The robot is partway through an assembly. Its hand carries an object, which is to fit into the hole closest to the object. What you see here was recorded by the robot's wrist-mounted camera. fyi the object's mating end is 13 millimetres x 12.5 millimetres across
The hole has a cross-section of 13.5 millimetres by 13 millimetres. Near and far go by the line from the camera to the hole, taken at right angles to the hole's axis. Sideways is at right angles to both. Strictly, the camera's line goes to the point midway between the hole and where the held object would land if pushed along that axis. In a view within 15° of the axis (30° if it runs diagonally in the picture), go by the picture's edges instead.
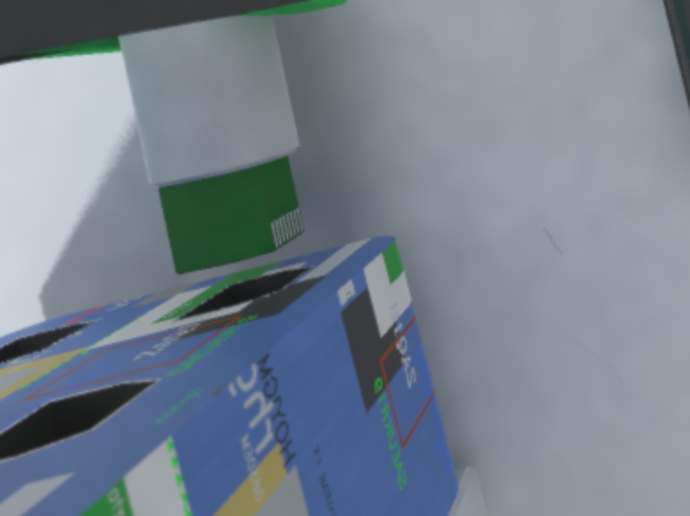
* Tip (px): (247, 251)
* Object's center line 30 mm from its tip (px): (204, 49)
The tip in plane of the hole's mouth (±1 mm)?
No
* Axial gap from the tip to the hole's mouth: 5.4 mm
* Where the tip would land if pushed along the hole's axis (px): (256, 286)
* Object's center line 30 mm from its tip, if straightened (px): (196, 51)
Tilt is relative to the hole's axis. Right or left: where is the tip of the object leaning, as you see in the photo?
left
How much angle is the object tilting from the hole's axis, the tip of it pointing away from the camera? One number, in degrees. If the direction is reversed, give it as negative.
1
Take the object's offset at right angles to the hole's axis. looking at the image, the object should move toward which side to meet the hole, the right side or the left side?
the left side
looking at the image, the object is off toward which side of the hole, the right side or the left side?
the right side
